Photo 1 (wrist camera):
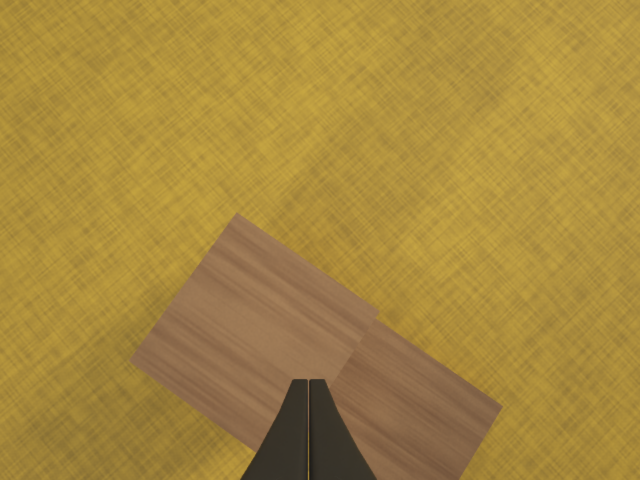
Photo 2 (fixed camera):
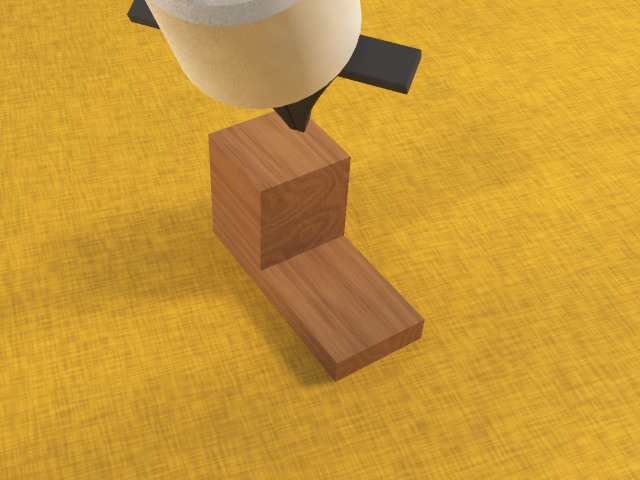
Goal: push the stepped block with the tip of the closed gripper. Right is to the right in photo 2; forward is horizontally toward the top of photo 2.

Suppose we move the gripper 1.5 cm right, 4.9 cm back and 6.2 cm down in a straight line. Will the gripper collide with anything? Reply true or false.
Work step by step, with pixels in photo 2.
Path of the gripper's tip: (300, 123) to (327, 302)
Height above the table: 8.7 cm to 2.5 cm
Nothing is in the way.
Answer: false
